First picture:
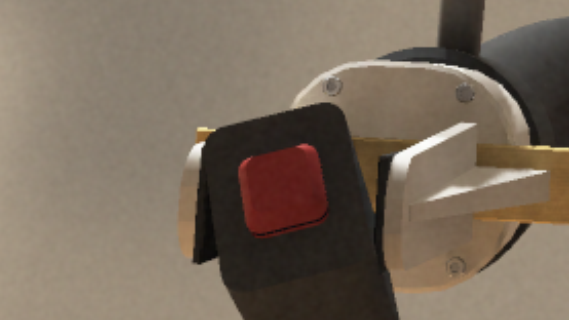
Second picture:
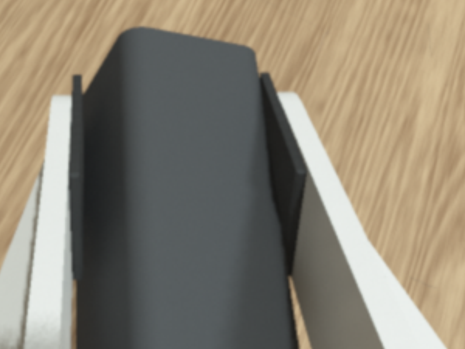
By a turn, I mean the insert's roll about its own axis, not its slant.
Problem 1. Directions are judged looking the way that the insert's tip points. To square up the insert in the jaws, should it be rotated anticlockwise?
yes

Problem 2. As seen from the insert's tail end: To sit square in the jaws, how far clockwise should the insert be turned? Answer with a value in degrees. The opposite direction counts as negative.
-18.6
